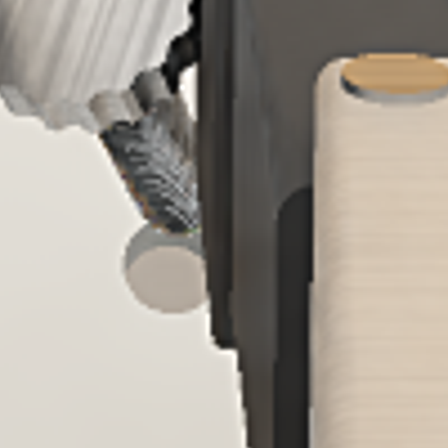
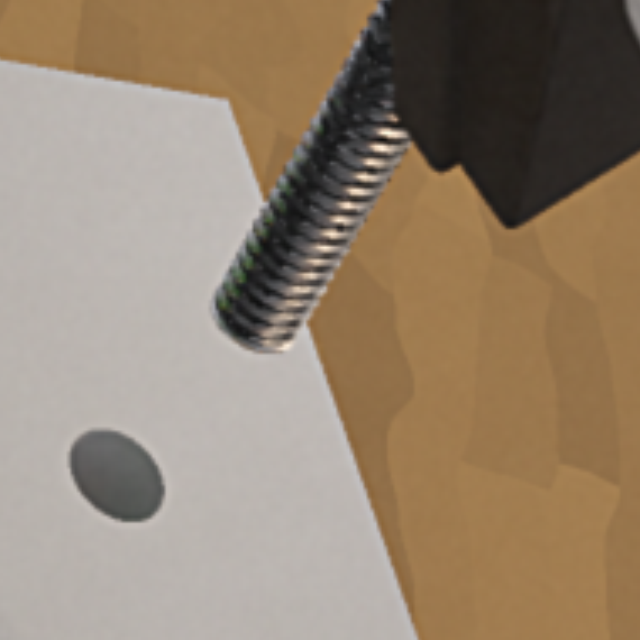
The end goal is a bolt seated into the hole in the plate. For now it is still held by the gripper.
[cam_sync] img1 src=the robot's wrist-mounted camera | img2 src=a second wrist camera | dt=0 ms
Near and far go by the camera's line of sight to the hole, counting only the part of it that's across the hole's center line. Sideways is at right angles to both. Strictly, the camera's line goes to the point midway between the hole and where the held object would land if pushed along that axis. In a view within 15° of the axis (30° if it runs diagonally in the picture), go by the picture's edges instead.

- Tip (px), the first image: (180, 195)
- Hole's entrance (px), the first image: (172, 265)
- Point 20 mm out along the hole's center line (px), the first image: (181, 177)
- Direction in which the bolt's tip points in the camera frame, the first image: [0.18, 0.49, 0.85]
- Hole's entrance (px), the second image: (117, 475)
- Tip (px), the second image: (250, 323)
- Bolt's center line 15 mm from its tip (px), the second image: (355, 140)
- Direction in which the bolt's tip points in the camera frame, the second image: [-0.43, 0.78, 0.44]
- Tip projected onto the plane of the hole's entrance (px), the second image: (113, 476)
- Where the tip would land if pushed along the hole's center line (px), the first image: (172, 269)
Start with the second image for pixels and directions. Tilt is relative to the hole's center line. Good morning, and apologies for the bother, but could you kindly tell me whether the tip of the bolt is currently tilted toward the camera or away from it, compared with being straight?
Toward
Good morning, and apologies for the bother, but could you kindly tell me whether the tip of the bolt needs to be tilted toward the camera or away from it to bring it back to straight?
Away
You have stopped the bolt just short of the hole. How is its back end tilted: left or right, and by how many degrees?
Left, 10°
